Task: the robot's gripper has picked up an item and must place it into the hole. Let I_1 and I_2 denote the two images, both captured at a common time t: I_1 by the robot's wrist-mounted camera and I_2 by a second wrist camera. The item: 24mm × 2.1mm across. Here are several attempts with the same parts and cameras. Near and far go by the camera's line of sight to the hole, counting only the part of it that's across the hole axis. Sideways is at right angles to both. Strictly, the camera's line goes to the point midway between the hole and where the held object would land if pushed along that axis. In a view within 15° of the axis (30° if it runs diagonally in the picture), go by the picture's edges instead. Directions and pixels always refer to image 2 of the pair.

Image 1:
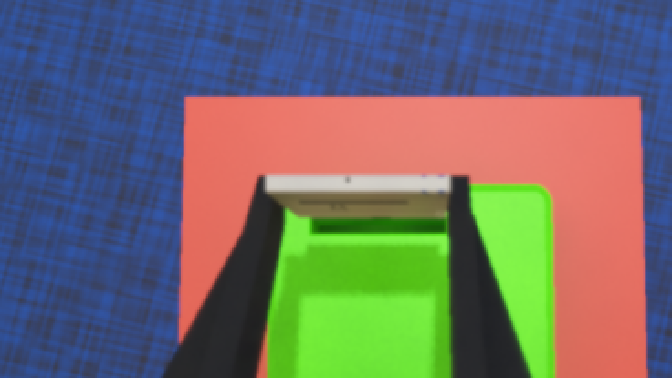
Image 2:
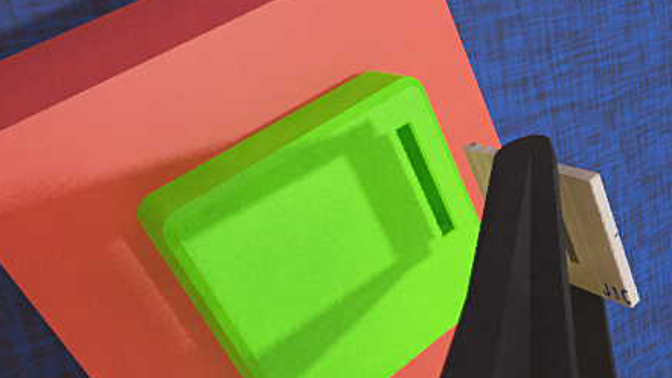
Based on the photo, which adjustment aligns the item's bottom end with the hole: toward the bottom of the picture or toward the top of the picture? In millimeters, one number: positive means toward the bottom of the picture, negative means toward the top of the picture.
0
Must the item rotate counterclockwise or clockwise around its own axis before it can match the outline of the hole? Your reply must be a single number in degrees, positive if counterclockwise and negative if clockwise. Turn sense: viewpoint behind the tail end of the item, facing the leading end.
0
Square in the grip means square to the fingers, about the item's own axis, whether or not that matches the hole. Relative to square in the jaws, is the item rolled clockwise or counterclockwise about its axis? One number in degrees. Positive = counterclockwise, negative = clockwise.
0
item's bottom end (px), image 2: [489, 202]

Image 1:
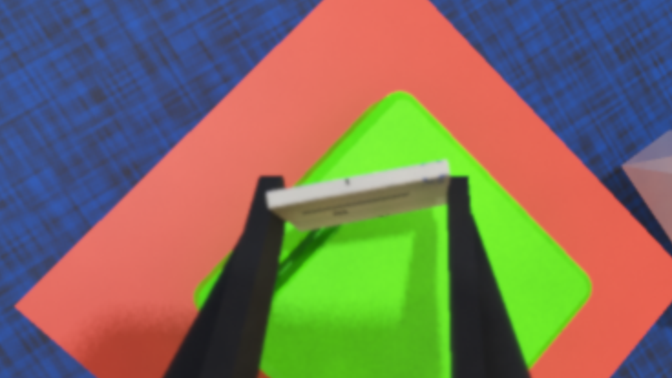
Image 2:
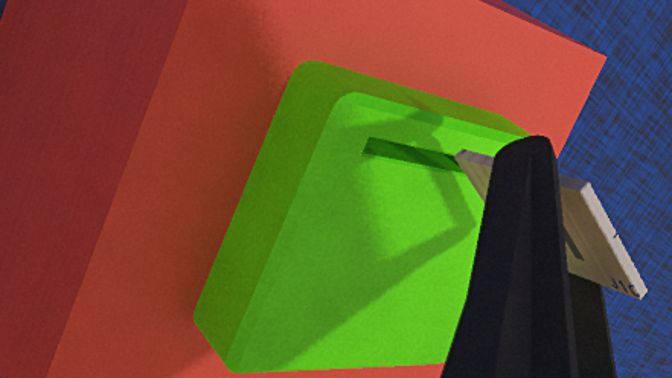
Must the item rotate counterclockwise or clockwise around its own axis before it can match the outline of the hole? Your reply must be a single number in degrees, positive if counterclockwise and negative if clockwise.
37
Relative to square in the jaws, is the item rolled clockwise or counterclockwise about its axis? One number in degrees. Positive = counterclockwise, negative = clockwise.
10
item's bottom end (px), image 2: [489, 202]

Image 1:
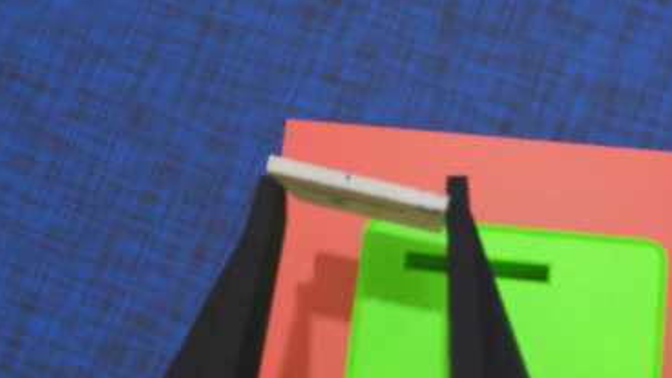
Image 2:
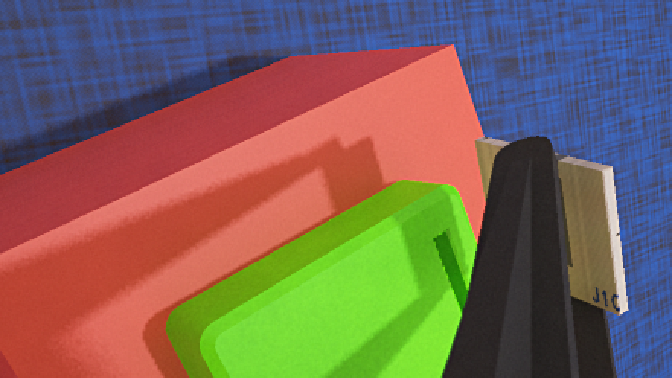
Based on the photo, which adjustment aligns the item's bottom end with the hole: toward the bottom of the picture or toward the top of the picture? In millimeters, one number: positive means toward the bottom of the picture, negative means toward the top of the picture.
17
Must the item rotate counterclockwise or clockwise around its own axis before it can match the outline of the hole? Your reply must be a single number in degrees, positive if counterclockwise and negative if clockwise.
7
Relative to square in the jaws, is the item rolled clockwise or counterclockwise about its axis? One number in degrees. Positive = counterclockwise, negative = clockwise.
-13
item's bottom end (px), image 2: [489, 201]

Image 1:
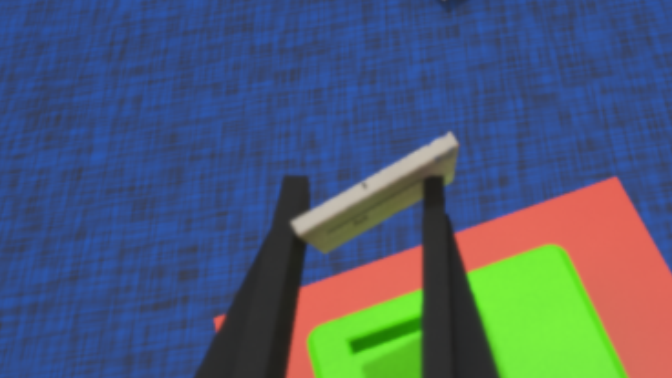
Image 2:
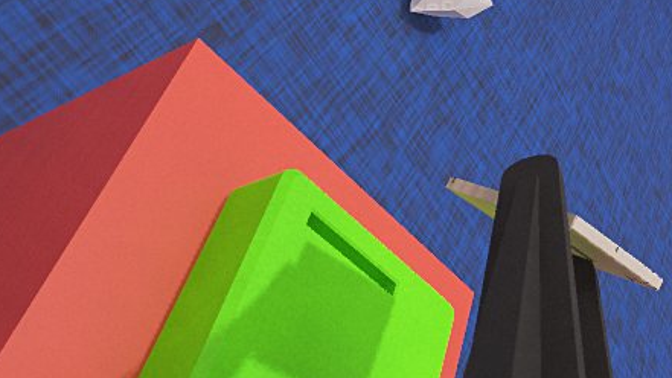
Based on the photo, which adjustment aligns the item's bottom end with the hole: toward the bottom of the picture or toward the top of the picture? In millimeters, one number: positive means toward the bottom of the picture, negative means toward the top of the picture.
1
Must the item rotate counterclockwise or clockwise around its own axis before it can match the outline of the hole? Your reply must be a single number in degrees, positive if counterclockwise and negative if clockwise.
-10
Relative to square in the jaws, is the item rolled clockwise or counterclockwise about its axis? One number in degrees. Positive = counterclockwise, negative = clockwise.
30
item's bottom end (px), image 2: [493, 212]
